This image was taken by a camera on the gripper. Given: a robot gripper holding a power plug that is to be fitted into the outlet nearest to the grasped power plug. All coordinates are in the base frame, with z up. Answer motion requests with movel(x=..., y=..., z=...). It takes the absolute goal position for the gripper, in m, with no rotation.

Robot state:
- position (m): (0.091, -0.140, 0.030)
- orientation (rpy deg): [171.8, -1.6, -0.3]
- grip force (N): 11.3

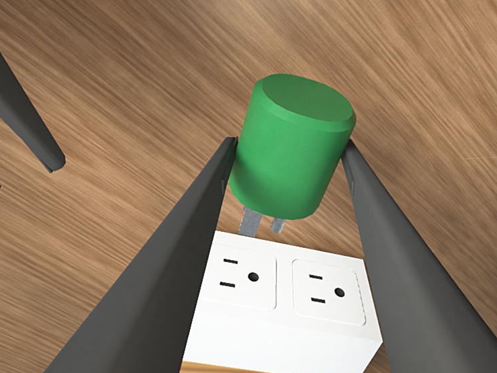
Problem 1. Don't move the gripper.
movel(x=0.091, y=-0.140, z=0.030)
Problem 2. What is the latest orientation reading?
[171.8, -1.6, -0.3]
